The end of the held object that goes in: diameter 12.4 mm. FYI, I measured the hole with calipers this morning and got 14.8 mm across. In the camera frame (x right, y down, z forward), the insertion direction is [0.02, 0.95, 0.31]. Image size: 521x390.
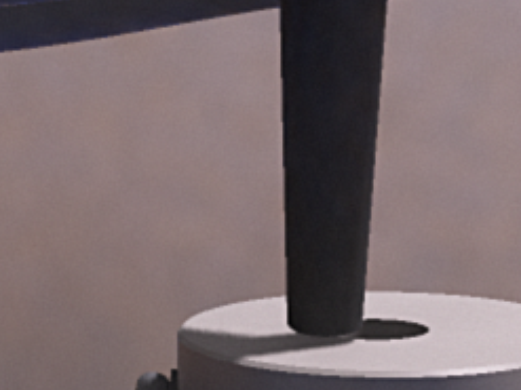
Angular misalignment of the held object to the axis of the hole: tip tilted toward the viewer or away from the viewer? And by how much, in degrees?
10° away
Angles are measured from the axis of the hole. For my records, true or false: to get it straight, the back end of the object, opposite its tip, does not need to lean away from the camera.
False
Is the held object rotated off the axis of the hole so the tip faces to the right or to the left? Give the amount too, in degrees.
1° left
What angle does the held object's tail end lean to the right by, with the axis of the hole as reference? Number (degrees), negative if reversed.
+1
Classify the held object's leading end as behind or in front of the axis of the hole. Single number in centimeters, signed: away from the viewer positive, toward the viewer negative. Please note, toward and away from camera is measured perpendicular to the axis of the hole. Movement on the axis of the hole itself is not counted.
-0.7
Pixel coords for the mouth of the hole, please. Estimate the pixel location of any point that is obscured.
(374, 329)
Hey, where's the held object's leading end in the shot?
(324, 322)
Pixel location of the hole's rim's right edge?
(429, 329)
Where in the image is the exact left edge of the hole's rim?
(319, 328)
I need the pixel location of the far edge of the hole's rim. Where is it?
(373, 318)
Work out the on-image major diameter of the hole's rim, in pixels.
109
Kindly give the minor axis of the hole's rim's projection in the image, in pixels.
21
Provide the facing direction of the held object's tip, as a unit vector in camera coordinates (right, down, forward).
[0.03, 0.88, 0.48]
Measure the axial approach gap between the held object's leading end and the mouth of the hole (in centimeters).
0.2
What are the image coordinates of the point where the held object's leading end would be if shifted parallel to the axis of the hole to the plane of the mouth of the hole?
(324, 338)
